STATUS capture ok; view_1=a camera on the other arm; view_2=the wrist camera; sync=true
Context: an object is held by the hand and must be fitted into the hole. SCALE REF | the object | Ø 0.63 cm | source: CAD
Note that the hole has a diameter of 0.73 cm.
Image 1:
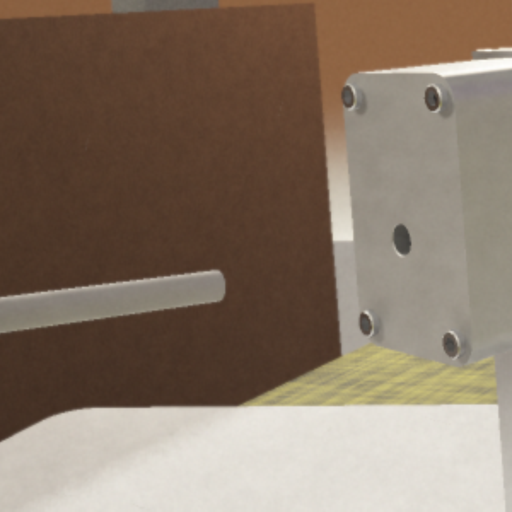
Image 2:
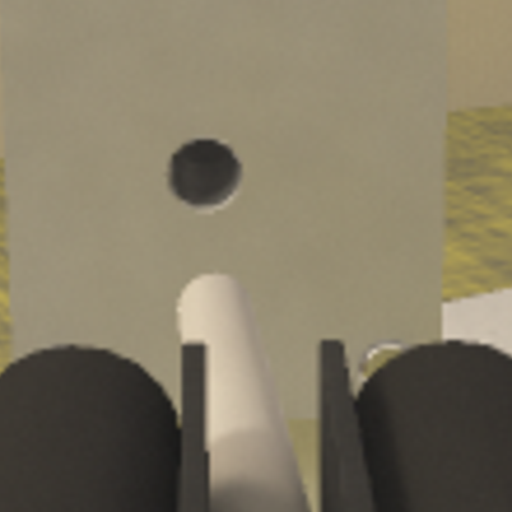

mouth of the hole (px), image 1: (401, 240)
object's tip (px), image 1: (217, 285)
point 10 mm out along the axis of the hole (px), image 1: (363, 248)
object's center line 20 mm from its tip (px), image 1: (119, 299)
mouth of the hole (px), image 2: (204, 174)
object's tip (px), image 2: (215, 310)
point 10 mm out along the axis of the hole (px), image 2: (205, 198)
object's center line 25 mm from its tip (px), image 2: (229, 380)
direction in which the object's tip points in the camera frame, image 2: [-0.05, -0.19, 0.98]
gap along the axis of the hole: 44.5 mm
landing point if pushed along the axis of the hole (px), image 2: (211, 181)
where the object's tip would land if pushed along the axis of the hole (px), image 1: (403, 243)
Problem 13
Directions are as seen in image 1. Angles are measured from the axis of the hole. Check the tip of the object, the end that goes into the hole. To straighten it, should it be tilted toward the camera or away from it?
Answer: Toward the camera
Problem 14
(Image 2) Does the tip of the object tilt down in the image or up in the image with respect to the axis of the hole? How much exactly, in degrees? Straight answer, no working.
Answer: 5° down
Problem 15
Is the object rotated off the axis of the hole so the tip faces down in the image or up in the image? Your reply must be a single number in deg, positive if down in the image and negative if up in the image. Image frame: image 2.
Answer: +5
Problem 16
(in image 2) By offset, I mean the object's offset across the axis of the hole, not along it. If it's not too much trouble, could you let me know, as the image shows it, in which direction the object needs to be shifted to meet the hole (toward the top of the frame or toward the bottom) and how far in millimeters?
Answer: Toward the top of the frame, 0.8 mm
